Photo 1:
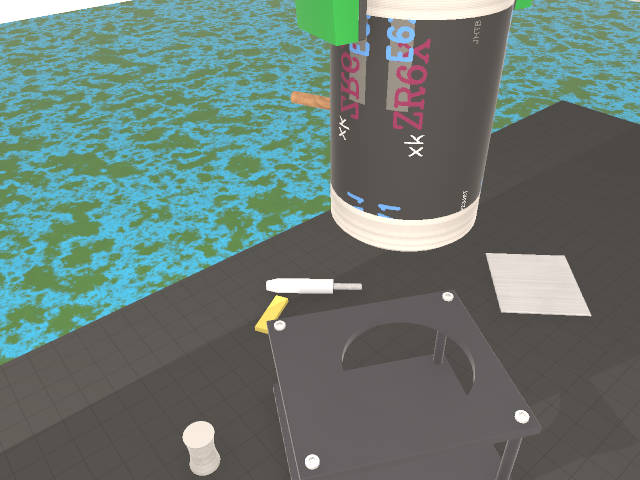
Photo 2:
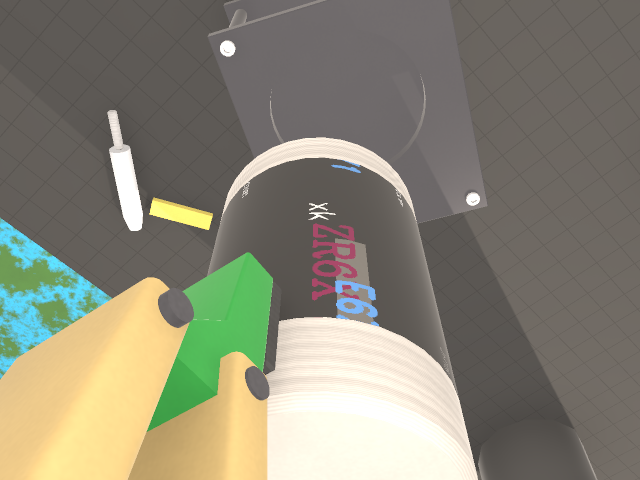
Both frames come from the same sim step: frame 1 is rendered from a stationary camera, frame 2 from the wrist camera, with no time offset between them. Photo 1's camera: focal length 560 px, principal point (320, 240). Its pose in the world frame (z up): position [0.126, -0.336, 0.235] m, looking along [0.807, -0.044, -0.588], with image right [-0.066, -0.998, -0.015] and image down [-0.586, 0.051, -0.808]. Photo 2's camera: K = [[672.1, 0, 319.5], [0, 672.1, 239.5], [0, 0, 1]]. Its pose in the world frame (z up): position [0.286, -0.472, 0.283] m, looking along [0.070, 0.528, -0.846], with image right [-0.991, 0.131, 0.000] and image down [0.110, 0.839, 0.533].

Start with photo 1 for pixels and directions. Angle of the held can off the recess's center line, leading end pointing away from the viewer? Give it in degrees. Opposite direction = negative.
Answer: 0

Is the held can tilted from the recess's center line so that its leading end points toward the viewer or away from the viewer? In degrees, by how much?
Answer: 0 degrees

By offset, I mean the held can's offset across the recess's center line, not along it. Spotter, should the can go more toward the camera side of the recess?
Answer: Yes

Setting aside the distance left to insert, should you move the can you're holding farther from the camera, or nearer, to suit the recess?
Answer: Nearer
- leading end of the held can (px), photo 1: (401, 211)
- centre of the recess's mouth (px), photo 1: (407, 361)
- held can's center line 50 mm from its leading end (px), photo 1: (413, 81)
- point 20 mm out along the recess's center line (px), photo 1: (411, 328)
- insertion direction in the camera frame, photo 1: [0.02, 0.81, 0.59]
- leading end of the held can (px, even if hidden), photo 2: (318, 222)
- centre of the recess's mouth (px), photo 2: (347, 107)
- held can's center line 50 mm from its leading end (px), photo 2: (318, 338)
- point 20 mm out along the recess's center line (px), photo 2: (349, 129)
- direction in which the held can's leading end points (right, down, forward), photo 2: [0.00, -0.53, 0.85]
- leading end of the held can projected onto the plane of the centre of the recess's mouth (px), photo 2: (318, 125)
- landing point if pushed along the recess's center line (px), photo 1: (390, 343)
